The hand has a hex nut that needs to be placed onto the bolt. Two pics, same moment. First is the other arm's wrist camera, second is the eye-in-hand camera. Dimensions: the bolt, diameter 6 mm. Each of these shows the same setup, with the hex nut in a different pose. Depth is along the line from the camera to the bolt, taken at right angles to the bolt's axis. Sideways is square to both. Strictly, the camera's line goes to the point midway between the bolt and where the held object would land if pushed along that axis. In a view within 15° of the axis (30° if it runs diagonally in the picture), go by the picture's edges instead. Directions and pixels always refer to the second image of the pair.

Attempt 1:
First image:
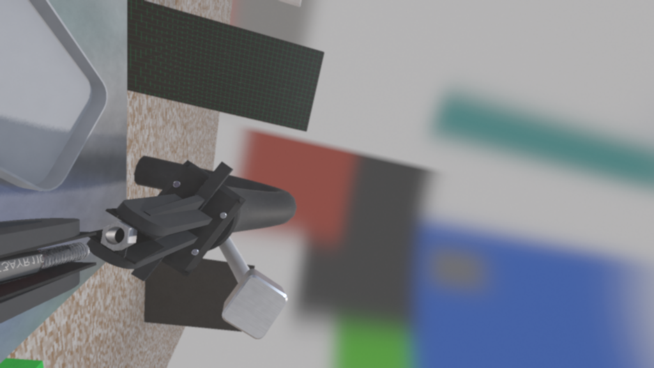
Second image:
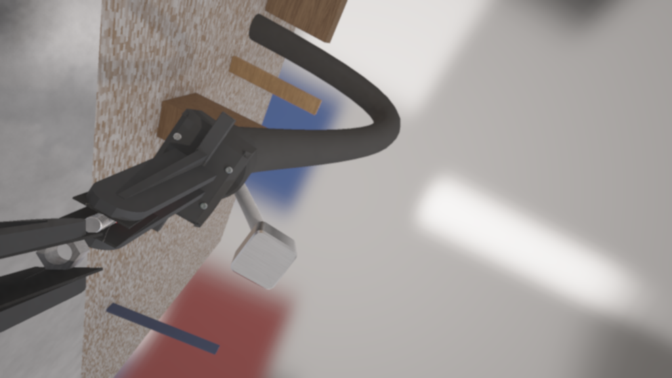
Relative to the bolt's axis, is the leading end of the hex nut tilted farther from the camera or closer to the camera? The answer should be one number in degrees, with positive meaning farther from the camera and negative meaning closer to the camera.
+5
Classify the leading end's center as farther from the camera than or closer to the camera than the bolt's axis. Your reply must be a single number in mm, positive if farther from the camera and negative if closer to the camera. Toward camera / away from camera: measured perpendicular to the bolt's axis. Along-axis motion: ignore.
+2.1
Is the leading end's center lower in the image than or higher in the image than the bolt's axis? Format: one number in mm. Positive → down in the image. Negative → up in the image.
+3.8
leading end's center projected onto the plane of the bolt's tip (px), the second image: (92, 237)
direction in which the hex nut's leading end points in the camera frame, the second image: [-0.23, -0.03, 0.97]

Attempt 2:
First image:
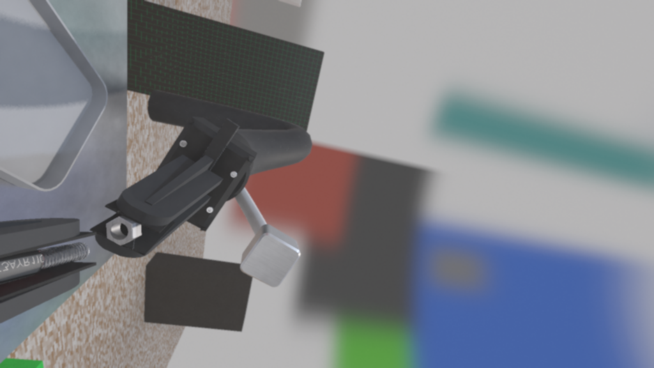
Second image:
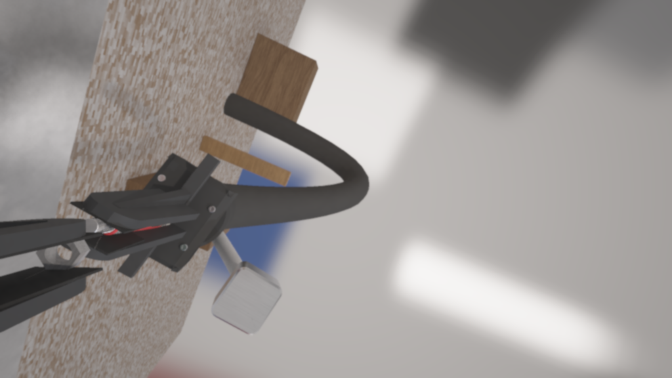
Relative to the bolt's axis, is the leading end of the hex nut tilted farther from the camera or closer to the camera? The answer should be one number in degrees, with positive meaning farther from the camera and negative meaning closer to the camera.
-6
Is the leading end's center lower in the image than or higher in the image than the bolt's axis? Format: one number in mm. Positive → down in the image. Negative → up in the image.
+6.6
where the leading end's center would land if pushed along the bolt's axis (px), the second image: (88, 245)
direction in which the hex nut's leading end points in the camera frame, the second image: [-0.23, -0.03, 0.97]

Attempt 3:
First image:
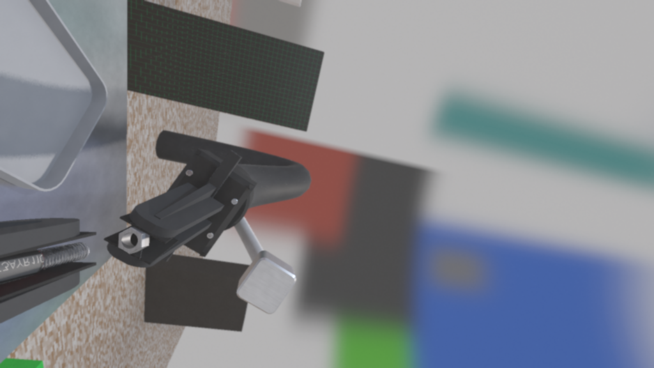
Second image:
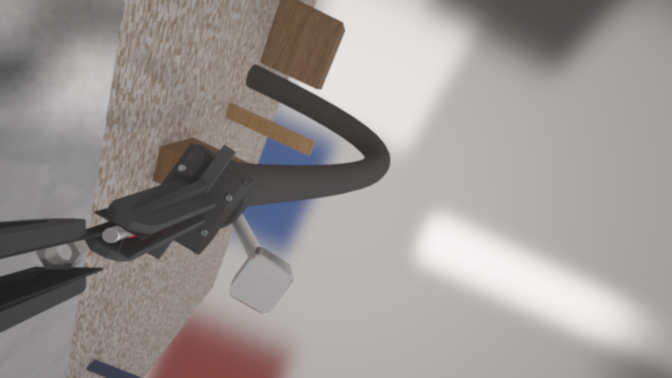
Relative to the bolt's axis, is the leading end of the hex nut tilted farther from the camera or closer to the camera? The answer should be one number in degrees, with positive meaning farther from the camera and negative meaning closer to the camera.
0
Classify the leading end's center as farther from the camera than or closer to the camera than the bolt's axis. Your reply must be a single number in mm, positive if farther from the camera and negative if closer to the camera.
0.0
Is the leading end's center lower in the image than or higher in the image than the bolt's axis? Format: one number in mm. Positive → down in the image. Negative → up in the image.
0.0
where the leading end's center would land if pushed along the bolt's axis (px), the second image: (110, 235)
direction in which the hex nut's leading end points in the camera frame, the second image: [-0.23, -0.03, 0.97]

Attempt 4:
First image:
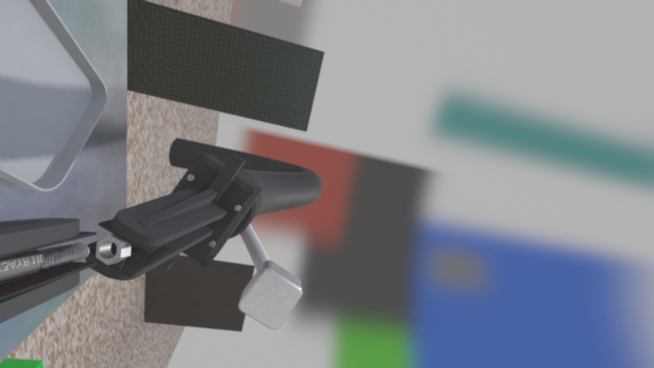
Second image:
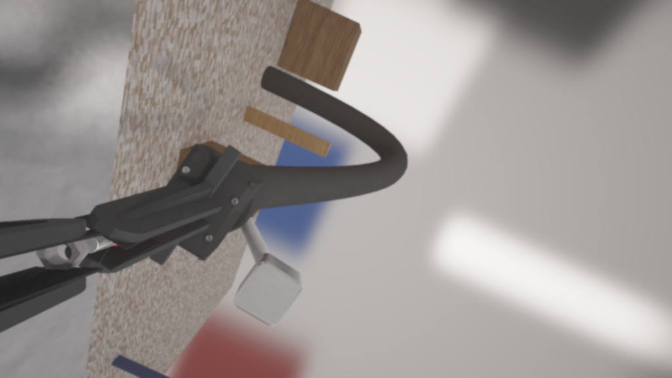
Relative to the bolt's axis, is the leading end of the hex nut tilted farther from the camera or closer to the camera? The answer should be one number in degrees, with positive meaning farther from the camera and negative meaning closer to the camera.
+3
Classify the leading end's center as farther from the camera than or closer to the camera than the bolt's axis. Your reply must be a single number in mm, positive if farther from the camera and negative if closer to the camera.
-1.7
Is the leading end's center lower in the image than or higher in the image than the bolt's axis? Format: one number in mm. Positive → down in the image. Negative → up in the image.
-0.5
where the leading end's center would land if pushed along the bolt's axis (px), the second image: (93, 242)
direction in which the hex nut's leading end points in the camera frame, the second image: [-0.23, -0.03, 0.97]

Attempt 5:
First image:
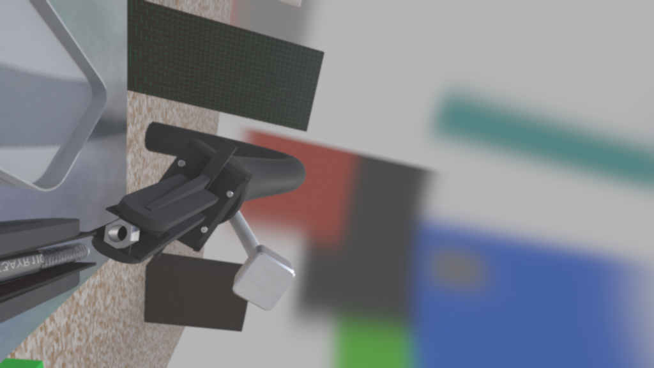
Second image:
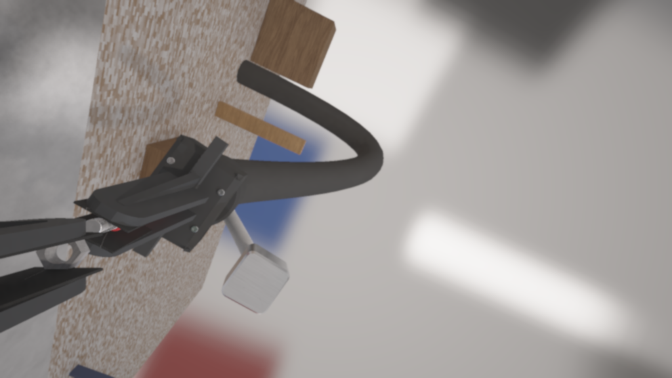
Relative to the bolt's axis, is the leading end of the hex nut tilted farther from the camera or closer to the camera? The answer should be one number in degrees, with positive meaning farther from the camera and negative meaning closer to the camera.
+3
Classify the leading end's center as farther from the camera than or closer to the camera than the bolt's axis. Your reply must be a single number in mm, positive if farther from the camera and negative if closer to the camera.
+1.7
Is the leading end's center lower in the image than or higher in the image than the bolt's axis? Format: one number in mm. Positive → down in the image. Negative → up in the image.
+4.9
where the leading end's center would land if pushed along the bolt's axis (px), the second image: (91, 242)
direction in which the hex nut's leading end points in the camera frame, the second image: [-0.27, 0.10, 0.96]

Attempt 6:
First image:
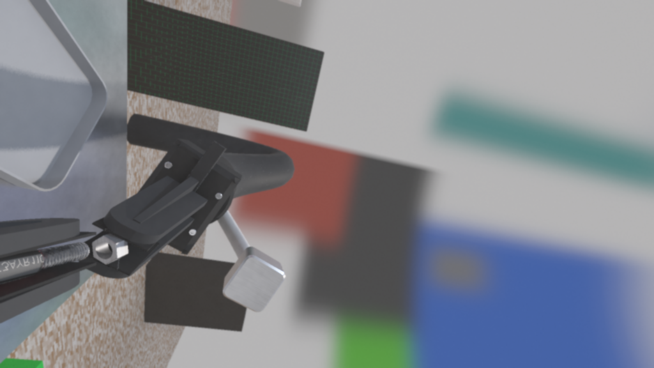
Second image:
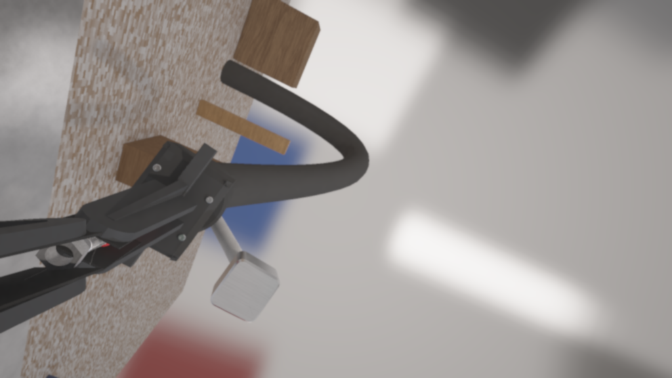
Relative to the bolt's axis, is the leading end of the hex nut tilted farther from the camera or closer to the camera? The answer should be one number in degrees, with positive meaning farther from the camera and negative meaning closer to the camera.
-5
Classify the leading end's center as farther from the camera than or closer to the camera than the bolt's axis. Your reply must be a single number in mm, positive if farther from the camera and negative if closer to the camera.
-1.5
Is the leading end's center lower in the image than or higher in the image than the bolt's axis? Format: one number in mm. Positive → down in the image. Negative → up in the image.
-0.7
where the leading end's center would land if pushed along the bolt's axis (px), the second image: (85, 241)
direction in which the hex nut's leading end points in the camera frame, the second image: [-0.30, -0.24, 0.92]
